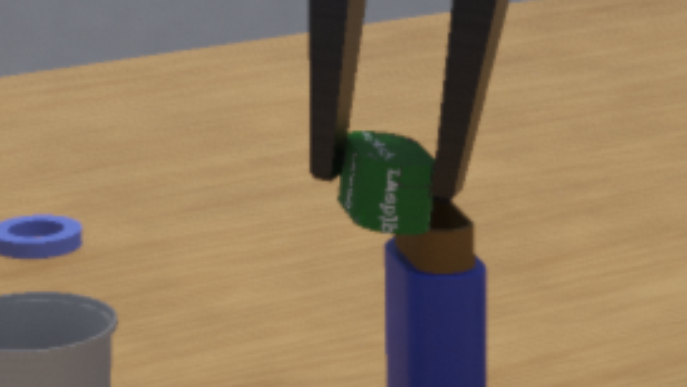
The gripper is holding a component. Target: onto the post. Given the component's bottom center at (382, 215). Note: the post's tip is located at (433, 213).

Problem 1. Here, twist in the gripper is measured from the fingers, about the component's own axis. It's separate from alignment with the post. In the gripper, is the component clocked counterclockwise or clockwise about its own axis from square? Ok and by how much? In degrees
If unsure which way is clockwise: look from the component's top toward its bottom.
25° counterclockwise
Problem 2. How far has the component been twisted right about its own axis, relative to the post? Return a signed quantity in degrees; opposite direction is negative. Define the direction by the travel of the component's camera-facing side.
-3
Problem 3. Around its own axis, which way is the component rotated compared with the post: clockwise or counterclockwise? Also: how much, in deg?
3° clockwise
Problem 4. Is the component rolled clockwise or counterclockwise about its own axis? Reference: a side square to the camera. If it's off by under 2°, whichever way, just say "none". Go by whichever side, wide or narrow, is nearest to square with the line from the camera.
Counterclockwise
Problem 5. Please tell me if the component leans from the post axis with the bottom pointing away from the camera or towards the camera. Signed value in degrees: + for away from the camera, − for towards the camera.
-3
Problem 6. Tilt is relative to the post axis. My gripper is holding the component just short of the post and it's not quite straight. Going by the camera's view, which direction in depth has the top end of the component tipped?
Away from the camera
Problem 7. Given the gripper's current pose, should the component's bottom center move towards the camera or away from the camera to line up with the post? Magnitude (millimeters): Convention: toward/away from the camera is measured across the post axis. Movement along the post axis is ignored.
Can't tell exactly from this view: somewhere between 2.0 mm away and 13.0 mm away. I'd look again from closer, or from another side.
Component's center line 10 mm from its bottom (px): (386, 180)
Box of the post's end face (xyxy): [394, 195, 474, 232]
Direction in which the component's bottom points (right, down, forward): [-0.11, 0.99, 0.07]
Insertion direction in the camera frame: [0.02, 0.99, 0.11]
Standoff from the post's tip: 1.8 mm
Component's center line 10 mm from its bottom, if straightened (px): (381, 180)
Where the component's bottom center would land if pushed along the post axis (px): (382, 221)
